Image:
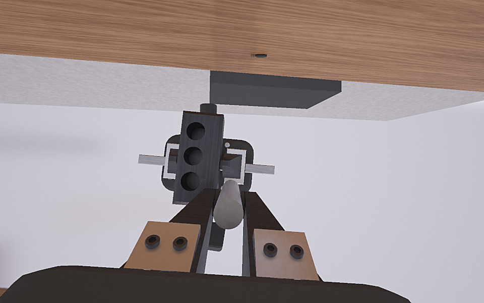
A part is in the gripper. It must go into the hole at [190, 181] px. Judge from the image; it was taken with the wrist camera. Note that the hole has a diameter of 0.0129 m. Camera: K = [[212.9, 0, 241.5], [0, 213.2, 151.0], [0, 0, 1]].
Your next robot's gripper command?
Tilt the part's tail end 5° toward the top of the picture, pivoting on its tip. Shift the part 27.2 mm to the left and 4.3 mm toward the top of the picture. Then guide it straight in.
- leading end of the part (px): (230, 187)
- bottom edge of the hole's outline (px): (190, 191)
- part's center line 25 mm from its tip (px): (230, 194)
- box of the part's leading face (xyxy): [222, 179, 238, 196]
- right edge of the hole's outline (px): (199, 181)
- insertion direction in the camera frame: [-0.05, 0.11, 0.99]
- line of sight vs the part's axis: 8°
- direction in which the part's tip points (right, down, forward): [-0.04, 0.03, 1.00]
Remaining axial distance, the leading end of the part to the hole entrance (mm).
Can't tell exactly when looking along the axis: about 0 to 14 mm. A look from the side would help.
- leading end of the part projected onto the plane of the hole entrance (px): (230, 187)
